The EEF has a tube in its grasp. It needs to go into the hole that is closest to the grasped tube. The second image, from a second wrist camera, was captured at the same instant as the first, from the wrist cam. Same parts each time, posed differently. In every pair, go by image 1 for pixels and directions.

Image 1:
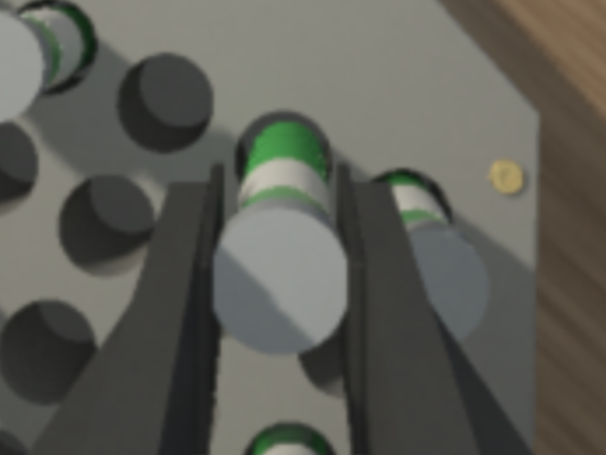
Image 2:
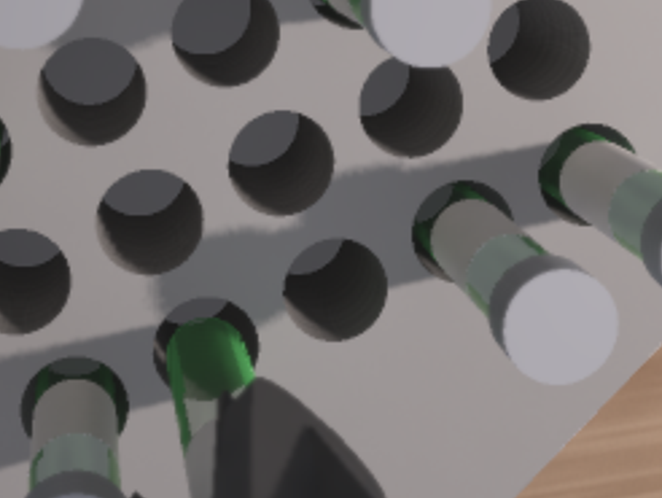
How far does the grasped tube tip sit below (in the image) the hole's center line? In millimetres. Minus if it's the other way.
-0.3

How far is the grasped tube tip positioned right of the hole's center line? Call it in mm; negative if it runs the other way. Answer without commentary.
0.5

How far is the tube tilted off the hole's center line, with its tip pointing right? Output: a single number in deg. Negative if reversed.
0
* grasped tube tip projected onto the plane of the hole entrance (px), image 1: (287, 159)

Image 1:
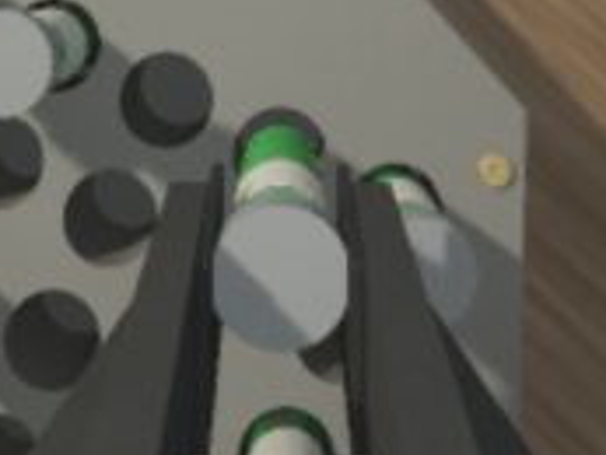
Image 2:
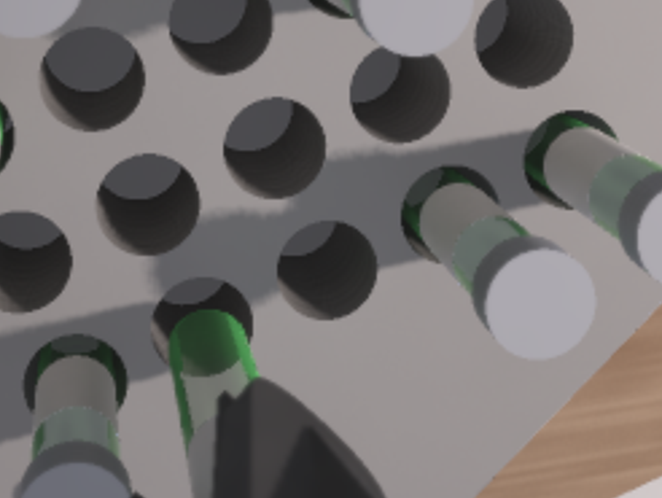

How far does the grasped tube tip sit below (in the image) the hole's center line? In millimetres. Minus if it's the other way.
0.0

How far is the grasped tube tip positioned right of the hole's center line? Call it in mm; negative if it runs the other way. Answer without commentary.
0.0

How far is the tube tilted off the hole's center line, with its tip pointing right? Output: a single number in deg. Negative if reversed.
0
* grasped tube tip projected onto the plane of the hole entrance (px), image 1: (280, 155)
